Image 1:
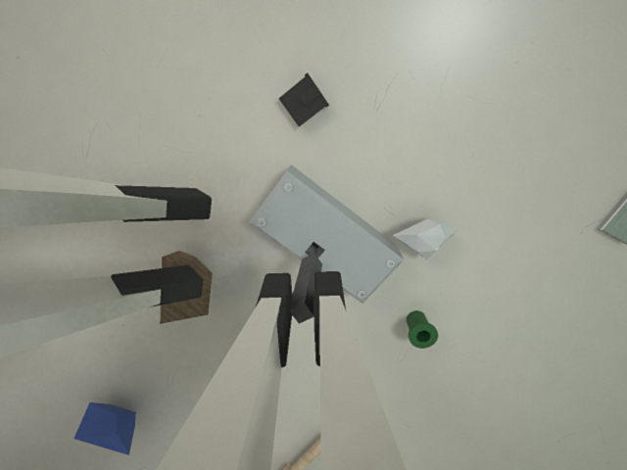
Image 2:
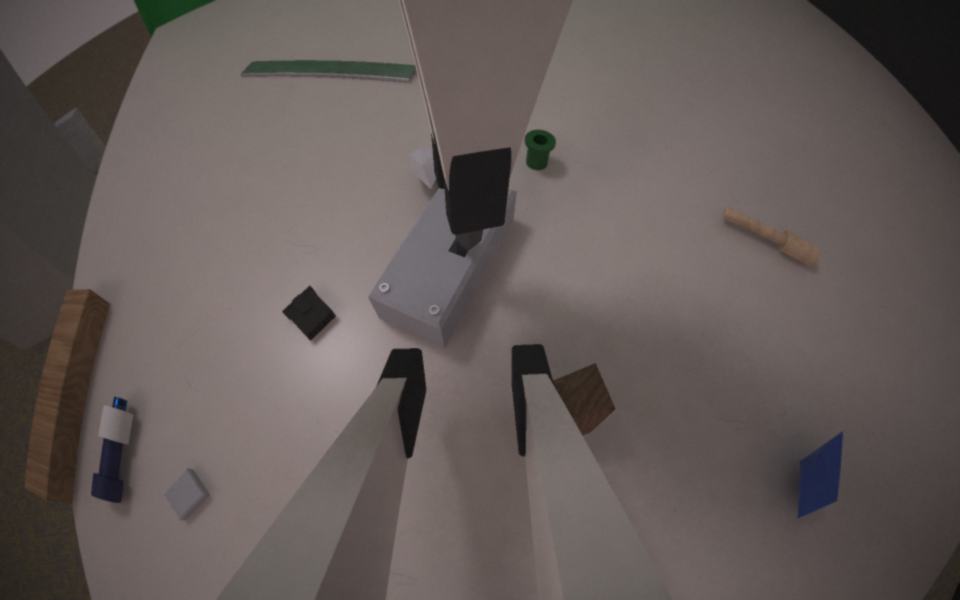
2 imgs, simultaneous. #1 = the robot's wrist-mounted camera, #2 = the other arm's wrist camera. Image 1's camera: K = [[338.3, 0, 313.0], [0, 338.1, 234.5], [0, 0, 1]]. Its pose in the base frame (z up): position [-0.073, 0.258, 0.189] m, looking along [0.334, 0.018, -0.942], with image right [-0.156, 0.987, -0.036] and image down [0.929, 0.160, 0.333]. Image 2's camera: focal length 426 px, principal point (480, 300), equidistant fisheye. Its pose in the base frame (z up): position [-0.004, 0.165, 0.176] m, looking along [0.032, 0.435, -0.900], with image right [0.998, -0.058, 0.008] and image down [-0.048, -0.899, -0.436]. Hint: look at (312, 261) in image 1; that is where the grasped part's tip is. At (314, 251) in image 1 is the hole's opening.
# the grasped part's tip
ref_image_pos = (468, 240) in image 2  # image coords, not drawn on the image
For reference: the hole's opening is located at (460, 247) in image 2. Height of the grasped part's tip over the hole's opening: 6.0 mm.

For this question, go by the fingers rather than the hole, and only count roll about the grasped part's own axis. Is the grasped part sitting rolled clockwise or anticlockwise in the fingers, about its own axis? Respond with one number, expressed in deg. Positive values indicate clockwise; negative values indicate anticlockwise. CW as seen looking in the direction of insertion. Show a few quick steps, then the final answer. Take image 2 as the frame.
Across its tip, its midline runs from (461, 234) to (474, 246)
Square in the fingers, that would run from (466, 232) to (470, 248)
So it's rolled about 30° anticlockwise
=> -30

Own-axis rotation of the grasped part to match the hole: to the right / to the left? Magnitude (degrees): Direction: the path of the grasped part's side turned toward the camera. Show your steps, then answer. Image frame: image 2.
Across its tip, its midline runs from (461, 234) to (474, 246)
Matched to the hole, that would run from (459, 236) to (476, 244)
So it's rolled about 21° to the left
=> 21° right

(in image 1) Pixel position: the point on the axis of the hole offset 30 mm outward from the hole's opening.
(312, 276)

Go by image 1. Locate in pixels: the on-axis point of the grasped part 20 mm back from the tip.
(308, 281)

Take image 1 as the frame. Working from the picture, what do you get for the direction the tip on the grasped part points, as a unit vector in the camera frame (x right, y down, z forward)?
[0.09, -0.40, 0.91]

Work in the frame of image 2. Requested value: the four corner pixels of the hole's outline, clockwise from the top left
(456, 237), (472, 243), (464, 257), (447, 251)

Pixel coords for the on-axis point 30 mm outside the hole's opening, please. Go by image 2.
(457, 202)

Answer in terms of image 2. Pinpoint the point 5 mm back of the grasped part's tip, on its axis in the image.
(469, 233)

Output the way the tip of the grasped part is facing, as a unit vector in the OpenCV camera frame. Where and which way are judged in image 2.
[-0.09, 0.40, 0.91]

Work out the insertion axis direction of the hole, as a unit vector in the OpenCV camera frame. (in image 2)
[-0.01, 0.44, 0.90]

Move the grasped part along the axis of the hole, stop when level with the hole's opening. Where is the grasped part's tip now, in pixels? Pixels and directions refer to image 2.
(468, 248)

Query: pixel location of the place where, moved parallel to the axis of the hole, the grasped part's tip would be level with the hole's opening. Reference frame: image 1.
(312, 256)

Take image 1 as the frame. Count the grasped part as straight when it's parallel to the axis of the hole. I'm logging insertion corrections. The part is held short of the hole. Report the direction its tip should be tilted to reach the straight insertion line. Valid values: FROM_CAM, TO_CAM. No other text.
FROM_CAM

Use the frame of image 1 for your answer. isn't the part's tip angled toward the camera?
yes

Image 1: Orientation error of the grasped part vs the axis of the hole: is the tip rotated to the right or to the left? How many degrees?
3° right
